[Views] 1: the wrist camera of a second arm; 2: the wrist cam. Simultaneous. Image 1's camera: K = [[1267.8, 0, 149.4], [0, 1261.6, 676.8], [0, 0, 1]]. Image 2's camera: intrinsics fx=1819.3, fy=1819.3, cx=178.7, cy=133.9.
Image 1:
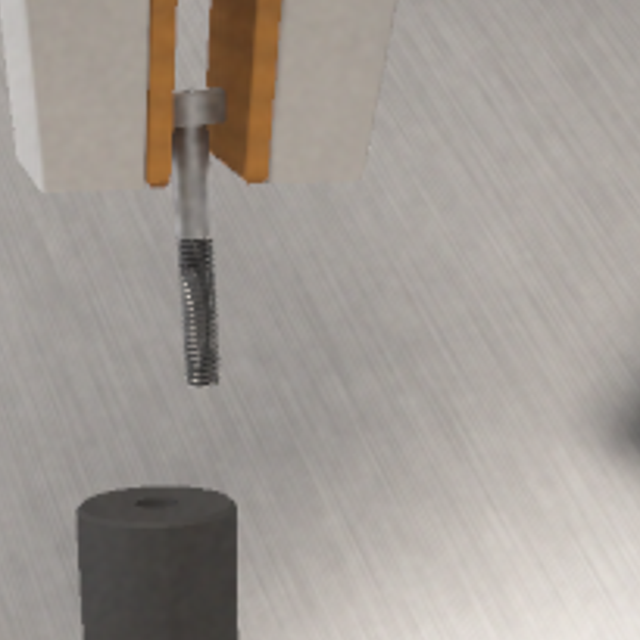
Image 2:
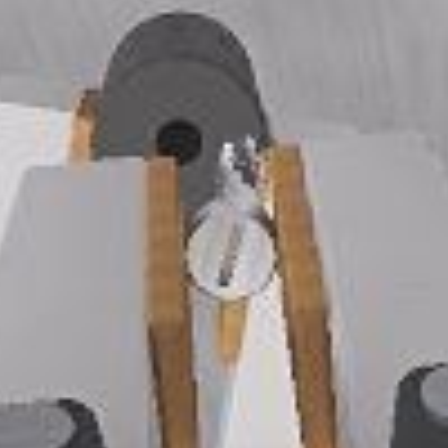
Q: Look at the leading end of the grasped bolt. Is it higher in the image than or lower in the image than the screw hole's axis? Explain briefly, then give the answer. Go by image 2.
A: Tip at (240, 154), screw hole at (179, 142)
Gap along the axis ≈ 9.3 mm
Pushed straight in, it lands at (237, 130)
Its miss has a component of 11.8 px up in the image
Scale that way ≈ 13.22 px/mm
Offset = 11.8 / 13.22 = 0.9 mm
=> Higher
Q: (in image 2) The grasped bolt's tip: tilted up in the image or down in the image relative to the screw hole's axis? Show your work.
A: Tip at (240, 154)
20 mm back along its center line: (231, 247)
If it were straight, that would be at (250, 220)
The difference has a component of 26.6 px down in the image
At about 16.61 px/mm, that's 26.6 / 16.61 = 1.6 mm
Its back end leans asin(1.6 / 20) = 5° that way, so its tip points up in the image
=> Up
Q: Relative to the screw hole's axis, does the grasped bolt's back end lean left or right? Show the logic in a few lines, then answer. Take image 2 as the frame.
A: Tip at (240, 154)
20 mm back along its center line: (231, 247)
If it were straight, that would be at (250, 220)
The difference has a component of 18.8 px left
At about 17.07 px/mm, that's 18.8 / 17.07 = 1.1 mm
Its back end leans asin(1.1 / 20) = 3° that way, so its tip points right
=> Left
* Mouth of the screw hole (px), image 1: (155, 502)
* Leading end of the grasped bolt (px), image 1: (203, 384)
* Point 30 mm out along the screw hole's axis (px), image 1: (142, 105)
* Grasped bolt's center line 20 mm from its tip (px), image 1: (187, 115)
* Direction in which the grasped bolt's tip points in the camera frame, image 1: [0.08, 0.89, 0.44]
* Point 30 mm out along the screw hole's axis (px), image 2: (176, 238)
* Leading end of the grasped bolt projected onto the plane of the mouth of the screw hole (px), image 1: (205, 496)
